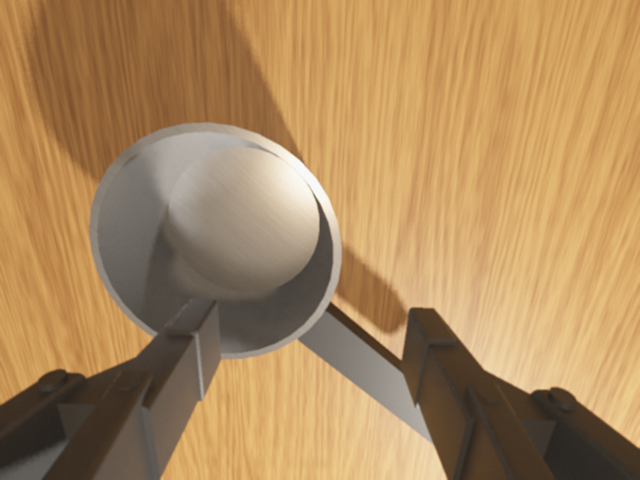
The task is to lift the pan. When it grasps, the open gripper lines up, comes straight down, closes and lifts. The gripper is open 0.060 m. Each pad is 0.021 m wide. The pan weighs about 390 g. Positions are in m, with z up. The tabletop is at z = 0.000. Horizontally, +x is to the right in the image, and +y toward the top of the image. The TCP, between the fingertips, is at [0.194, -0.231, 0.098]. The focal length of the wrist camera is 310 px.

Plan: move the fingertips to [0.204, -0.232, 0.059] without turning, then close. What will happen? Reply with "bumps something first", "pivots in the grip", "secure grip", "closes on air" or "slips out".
closes on air

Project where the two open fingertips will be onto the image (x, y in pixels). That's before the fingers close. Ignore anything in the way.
[269, 282] and [403, 287]
